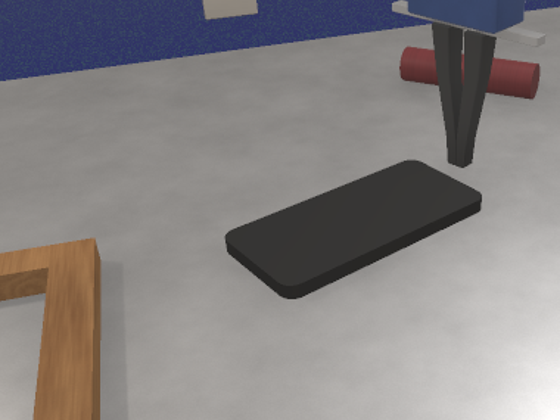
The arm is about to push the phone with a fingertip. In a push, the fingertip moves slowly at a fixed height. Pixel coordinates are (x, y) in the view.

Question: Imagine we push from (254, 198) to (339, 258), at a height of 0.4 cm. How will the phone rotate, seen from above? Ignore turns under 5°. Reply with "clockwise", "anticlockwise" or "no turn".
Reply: anticlockwise

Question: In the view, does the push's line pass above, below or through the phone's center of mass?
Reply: Below it

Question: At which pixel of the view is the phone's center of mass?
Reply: (358, 221)

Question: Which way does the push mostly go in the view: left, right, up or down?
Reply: right
